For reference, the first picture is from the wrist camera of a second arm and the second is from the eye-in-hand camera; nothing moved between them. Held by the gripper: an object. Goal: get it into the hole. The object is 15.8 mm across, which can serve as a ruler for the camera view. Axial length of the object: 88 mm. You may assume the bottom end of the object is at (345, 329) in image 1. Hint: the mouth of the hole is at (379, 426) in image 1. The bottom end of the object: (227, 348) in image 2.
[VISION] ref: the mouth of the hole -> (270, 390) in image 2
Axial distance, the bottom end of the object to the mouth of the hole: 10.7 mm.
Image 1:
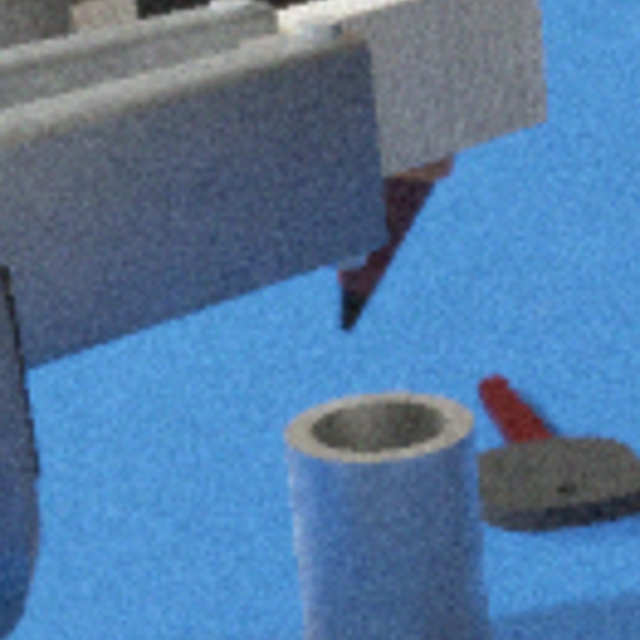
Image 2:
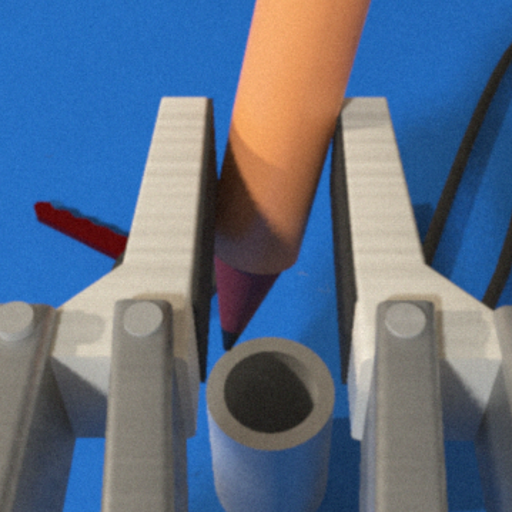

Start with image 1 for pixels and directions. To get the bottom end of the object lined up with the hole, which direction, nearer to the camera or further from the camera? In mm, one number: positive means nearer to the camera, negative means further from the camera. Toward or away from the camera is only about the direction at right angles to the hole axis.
7
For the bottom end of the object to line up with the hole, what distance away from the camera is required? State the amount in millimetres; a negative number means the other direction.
-7
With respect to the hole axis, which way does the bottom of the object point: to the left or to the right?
Left
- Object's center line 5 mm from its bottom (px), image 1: (355, 293)
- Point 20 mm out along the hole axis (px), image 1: (366, 276)
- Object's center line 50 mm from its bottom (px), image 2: (287, 105)
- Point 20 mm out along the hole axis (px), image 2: (270, 328)
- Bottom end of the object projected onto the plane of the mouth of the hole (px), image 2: (229, 380)
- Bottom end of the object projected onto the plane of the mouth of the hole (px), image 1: (352, 407)
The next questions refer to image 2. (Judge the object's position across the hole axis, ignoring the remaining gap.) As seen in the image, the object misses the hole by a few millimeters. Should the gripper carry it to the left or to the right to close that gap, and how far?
To the right, 8 mm
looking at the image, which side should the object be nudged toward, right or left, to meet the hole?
right
